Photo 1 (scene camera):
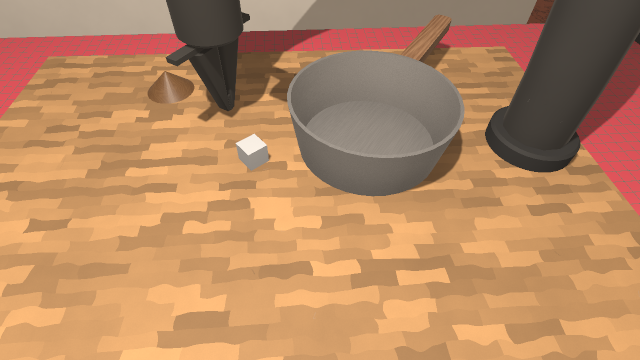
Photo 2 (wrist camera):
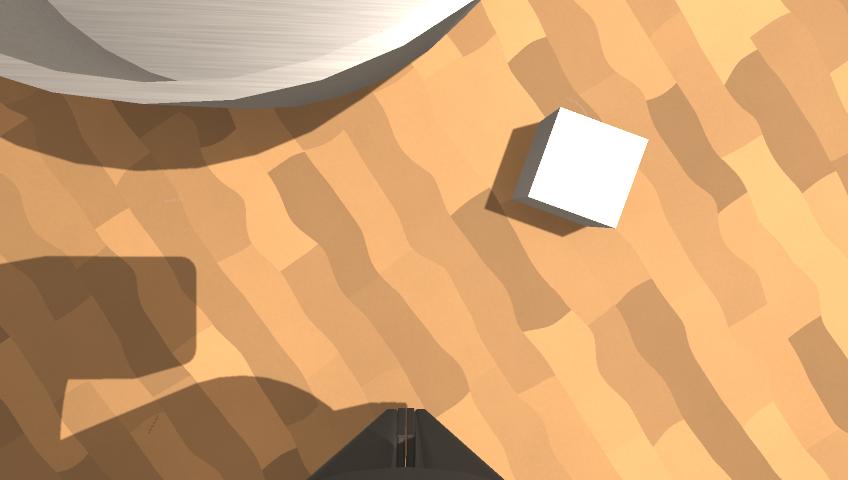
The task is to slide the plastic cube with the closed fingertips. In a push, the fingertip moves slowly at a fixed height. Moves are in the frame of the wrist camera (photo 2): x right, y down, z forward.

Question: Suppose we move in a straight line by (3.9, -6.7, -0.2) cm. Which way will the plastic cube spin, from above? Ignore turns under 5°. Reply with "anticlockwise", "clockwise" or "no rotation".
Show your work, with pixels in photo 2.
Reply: The push goes from (406, 435) to (559, 170).
In photo 2, it goes mostly up.
The center of mass is at (575, 171).
The push's line passes left of the center of mass.
Pushing up, left of the center of mass, turns it clockwise.
Answer: clockwise

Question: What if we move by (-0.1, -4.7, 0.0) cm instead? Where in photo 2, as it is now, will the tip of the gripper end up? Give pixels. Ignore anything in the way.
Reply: (400, 252)

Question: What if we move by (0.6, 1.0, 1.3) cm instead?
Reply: (429, 458)

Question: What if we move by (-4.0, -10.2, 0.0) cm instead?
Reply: (249, 34)

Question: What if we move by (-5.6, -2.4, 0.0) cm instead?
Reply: (185, 340)
